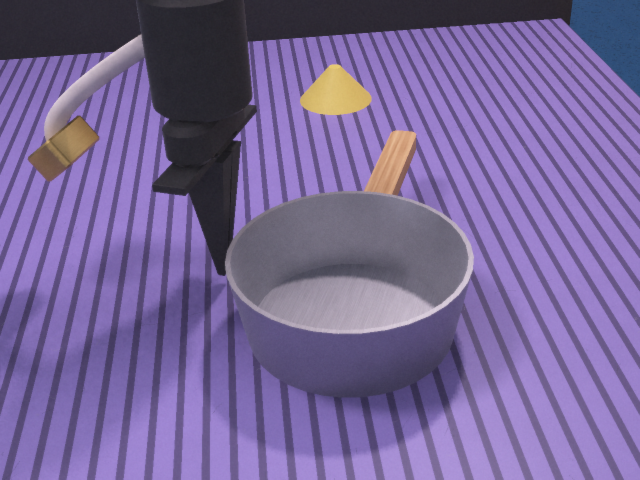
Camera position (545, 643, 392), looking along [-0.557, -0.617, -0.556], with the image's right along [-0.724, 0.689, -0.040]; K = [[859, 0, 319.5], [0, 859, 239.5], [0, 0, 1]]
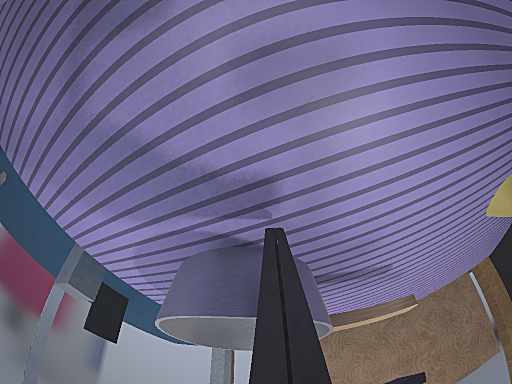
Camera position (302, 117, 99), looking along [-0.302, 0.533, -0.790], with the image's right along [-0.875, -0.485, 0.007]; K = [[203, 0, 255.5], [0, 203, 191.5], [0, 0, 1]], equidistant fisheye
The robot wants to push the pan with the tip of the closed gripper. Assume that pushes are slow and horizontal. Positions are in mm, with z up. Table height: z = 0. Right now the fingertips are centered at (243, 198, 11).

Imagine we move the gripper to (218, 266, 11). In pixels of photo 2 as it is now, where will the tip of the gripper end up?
(256, 280)

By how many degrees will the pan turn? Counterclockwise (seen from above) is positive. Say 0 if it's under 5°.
0
